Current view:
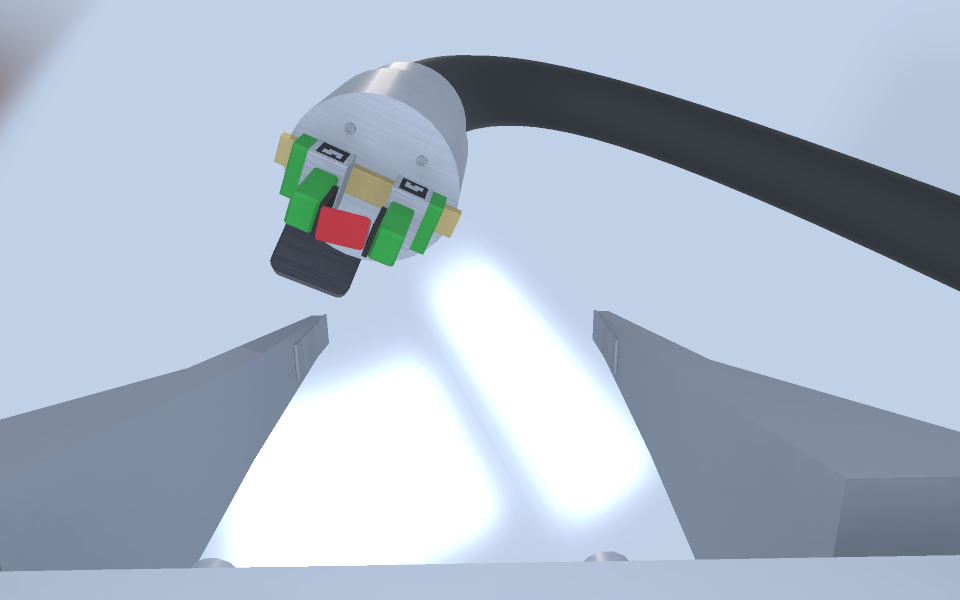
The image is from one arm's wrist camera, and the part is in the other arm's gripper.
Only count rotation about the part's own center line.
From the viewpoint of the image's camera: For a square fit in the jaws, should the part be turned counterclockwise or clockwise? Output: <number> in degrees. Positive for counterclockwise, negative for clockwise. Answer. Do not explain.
-9
